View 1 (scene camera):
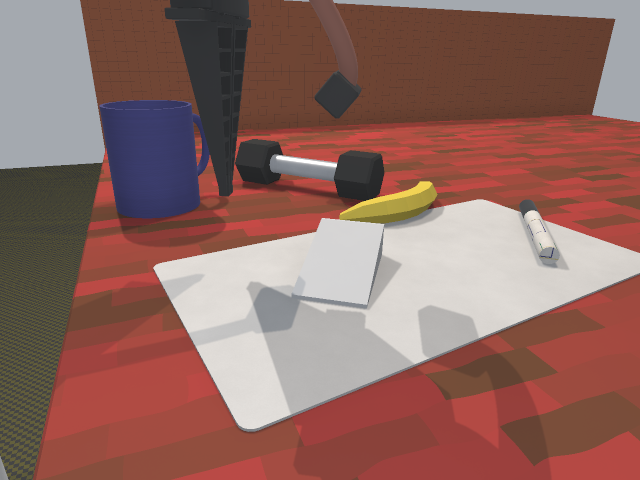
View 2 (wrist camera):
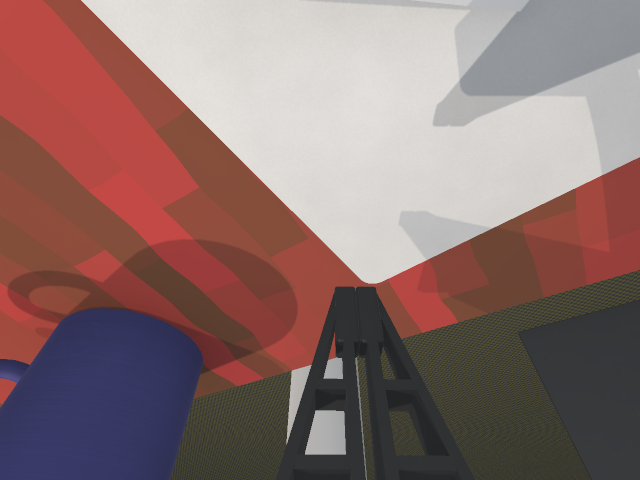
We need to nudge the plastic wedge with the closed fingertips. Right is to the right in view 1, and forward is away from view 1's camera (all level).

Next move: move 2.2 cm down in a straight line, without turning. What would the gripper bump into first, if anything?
Nothing
